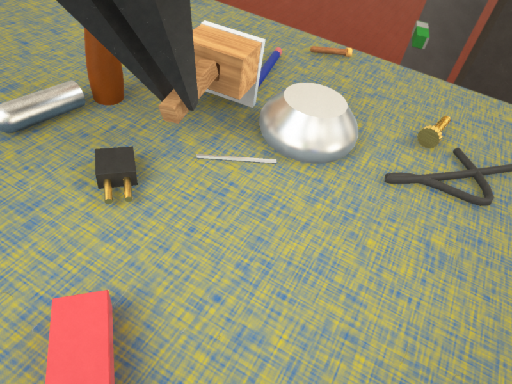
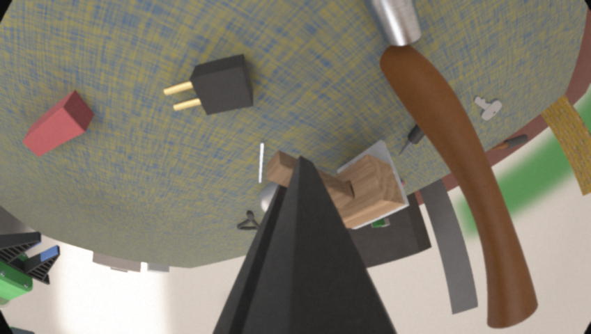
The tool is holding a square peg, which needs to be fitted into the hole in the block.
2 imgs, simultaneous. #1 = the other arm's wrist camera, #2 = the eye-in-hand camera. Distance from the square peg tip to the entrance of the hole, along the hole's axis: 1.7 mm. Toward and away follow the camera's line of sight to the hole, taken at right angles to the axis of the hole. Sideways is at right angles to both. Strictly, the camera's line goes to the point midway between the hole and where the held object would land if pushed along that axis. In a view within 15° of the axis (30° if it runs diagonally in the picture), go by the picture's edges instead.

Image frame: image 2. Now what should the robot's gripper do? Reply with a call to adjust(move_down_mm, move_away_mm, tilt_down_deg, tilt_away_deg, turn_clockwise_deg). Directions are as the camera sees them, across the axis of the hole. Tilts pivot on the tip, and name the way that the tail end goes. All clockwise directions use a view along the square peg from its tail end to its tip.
adjust(-2.7, 2.0, 10, -5, 12)
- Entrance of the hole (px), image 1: [210, 70]
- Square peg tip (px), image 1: [209, 67]
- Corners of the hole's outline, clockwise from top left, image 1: [202, 58], [220, 64], [218, 82], [201, 76]
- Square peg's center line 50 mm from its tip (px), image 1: [175, 106]
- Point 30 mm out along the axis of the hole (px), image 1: [191, 86]
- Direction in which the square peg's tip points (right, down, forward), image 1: [0.41, -0.73, 0.54]
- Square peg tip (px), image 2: [344, 196]
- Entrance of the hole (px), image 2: [344, 192]
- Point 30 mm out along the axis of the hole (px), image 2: [313, 186]
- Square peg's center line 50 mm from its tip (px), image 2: [285, 170]
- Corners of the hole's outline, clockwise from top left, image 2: [335, 187], [350, 178], [355, 198], [339, 206]
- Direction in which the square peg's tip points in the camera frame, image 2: [0.80, 0.38, 0.47]
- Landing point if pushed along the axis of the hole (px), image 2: [346, 196]
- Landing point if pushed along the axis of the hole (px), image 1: [210, 66]
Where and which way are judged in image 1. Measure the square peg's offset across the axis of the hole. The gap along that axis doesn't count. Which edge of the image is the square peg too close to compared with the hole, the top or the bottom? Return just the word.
top
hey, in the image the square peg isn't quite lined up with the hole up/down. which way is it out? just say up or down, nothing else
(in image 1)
up
